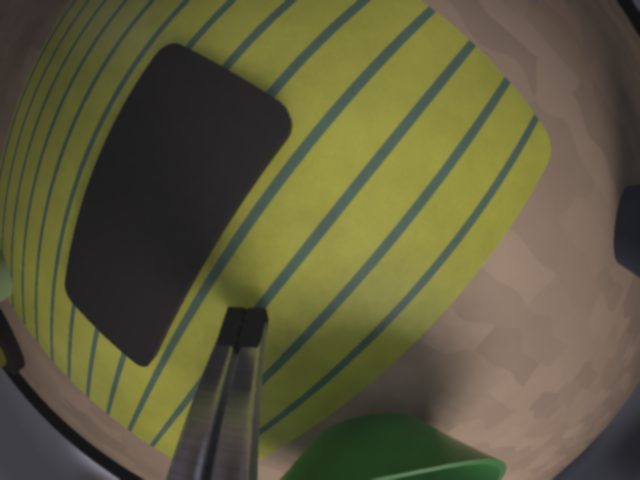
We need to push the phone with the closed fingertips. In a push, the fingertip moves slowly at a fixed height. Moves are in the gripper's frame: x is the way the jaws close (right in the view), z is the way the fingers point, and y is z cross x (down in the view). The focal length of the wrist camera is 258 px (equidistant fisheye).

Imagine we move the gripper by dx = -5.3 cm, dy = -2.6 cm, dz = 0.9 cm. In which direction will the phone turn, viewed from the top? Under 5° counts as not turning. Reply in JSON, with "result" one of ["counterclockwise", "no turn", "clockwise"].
{"result": "clockwise"}

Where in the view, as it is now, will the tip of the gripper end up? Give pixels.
(128, 242)

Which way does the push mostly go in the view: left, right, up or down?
left

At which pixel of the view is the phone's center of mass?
(137, 224)

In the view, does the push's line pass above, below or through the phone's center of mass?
Below it

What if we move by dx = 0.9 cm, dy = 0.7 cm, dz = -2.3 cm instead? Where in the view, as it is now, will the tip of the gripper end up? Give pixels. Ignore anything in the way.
(265, 377)
